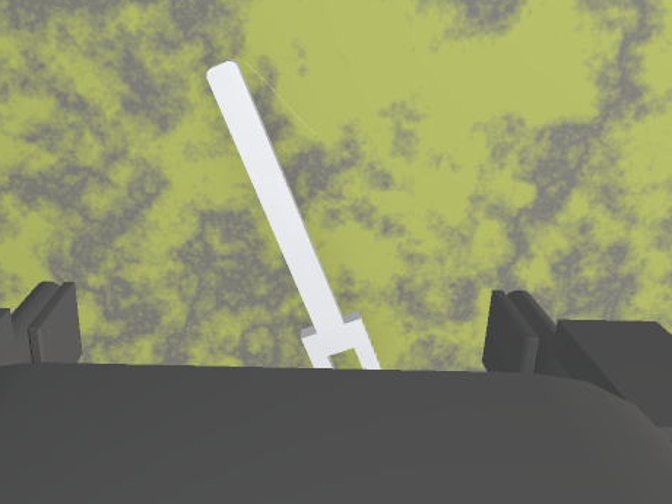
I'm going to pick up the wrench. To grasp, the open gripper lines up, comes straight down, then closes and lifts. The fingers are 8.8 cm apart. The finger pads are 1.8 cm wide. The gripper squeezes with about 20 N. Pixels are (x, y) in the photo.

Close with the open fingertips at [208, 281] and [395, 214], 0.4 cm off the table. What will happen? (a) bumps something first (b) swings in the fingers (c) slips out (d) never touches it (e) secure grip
e
